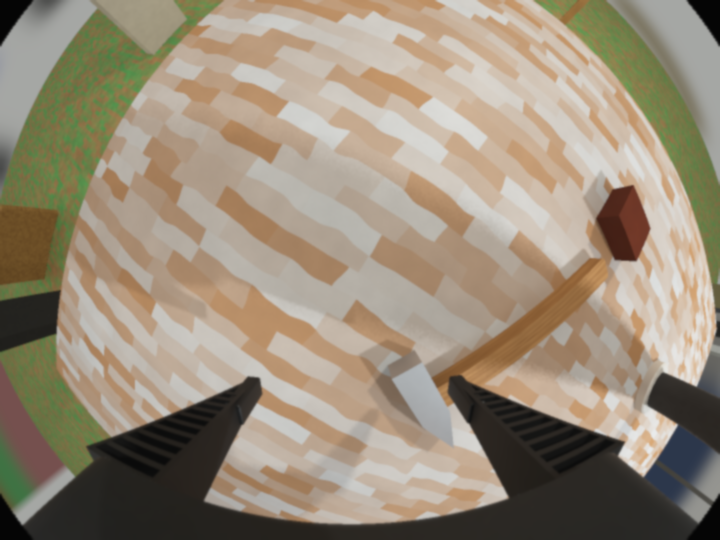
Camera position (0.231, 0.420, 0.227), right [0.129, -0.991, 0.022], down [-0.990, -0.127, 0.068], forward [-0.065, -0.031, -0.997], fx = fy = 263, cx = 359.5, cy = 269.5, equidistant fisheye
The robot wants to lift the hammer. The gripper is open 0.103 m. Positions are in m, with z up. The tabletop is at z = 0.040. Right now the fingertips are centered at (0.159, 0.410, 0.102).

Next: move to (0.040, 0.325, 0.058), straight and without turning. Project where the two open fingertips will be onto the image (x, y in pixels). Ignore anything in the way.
(375, 481) and (481, 466)

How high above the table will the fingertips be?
0.018 m

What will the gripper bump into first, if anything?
Nothing
